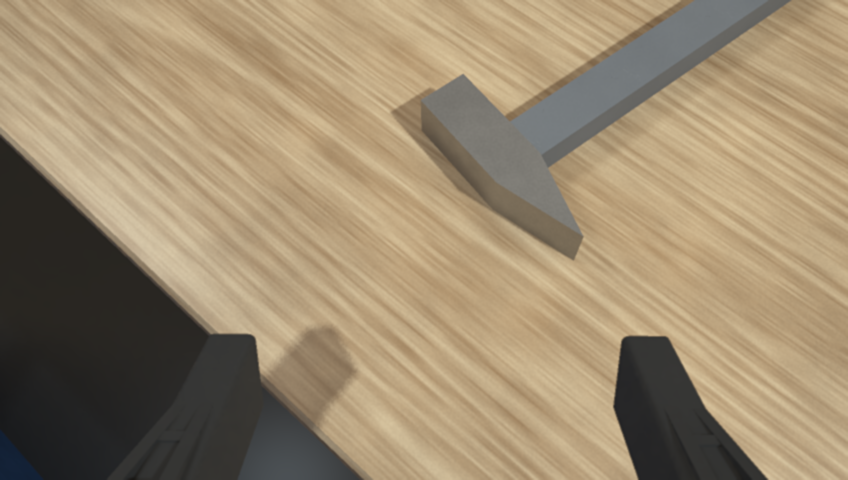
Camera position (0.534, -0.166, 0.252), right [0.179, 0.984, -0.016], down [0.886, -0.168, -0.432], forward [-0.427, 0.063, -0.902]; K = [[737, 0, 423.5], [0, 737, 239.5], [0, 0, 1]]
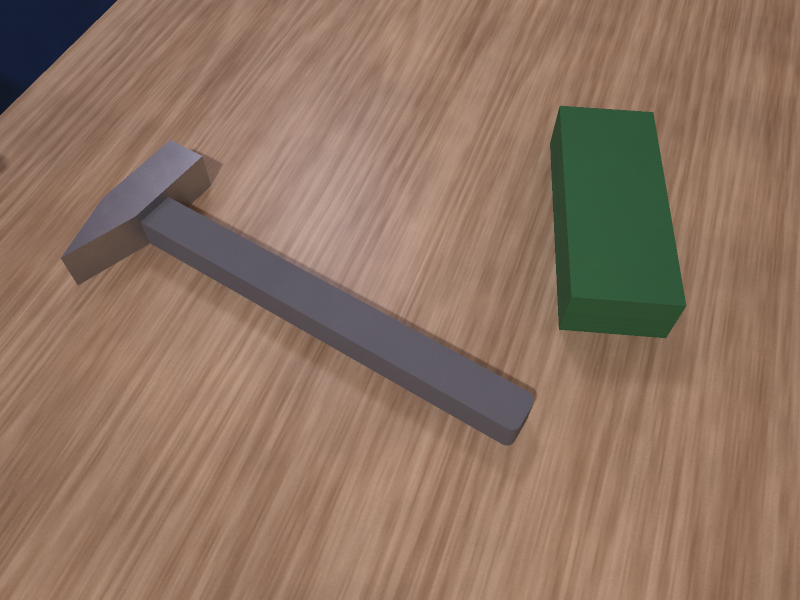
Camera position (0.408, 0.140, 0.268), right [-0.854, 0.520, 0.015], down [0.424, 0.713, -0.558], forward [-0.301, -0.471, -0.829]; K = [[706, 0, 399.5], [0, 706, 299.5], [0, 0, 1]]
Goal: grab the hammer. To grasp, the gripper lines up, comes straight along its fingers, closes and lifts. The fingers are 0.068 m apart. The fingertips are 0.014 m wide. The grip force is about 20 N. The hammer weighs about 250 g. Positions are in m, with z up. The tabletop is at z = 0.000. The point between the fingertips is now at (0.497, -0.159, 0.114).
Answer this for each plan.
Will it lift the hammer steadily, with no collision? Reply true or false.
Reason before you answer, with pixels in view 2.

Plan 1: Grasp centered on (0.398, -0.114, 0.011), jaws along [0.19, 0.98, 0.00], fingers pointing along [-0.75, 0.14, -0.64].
Open fingertips: (121, 163) and (142, 266)
Their height above the table: 0.011 m
Way in: clear.
The fingers overlap it by 0.023 m from their tips.
Width at the pads: 0.034 m
Once gripped, the pads press on it about 5° from head-on.
Weight: about 250 g
Center of mass: (168, 217)
The pads can hold that.
Answer: true
